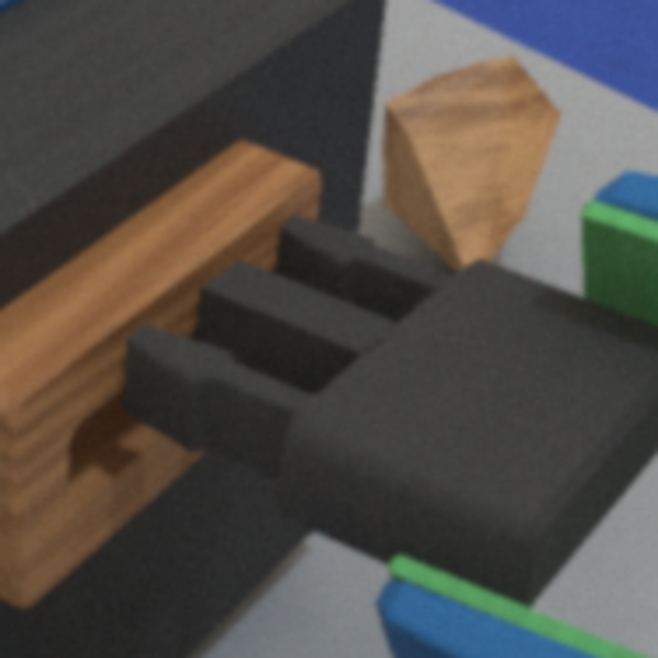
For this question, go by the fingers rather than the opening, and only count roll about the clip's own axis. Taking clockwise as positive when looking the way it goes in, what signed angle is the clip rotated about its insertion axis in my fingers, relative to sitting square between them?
30°
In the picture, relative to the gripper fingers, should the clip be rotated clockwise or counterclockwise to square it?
It should be rotated counterclockwise.
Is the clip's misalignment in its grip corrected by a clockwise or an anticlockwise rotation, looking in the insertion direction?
Anticlockwise
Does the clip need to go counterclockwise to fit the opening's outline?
Yes
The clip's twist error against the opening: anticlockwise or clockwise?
The twist error is clockwise.
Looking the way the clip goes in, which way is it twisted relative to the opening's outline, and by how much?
Clockwise, 3°
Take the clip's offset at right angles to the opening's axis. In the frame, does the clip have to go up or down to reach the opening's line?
It has to go down in the frame.
